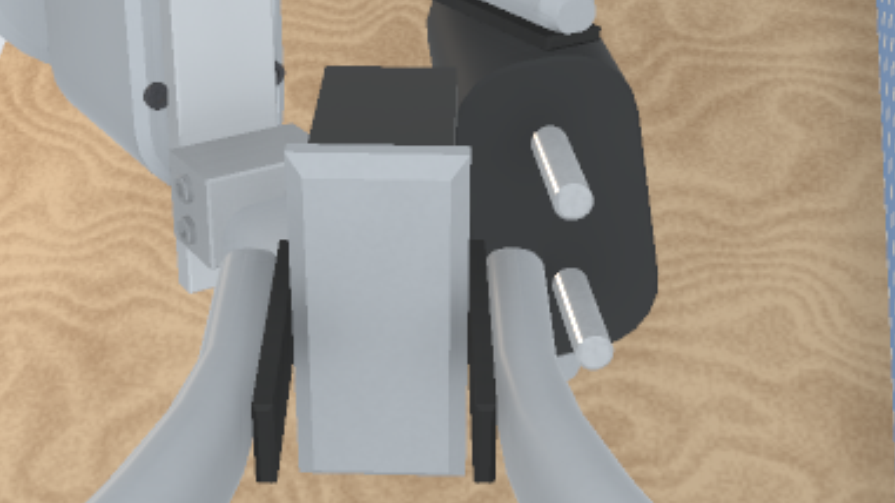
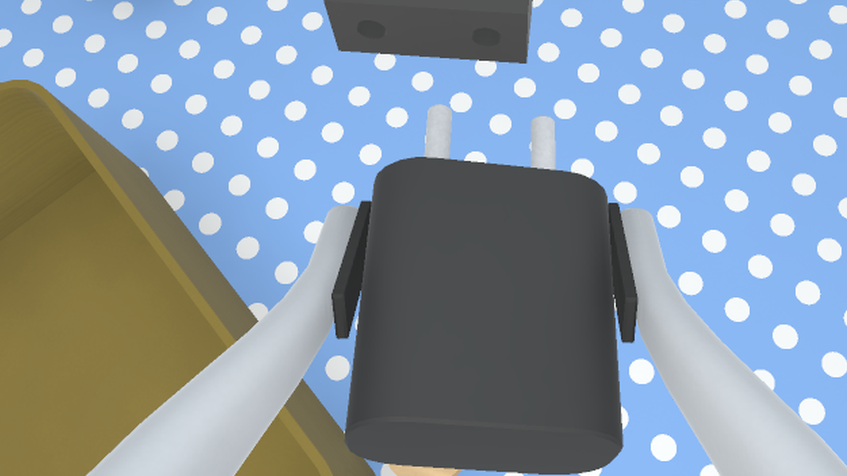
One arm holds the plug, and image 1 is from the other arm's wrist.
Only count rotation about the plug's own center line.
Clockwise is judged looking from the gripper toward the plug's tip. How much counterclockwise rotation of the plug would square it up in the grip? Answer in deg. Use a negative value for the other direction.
9

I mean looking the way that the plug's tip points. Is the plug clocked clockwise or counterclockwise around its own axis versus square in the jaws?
clockwise

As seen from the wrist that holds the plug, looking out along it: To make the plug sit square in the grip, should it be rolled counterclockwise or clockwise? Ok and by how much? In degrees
counterclockwise, 9°

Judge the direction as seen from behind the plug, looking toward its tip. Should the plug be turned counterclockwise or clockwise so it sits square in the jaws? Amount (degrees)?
counterclockwise, 9°
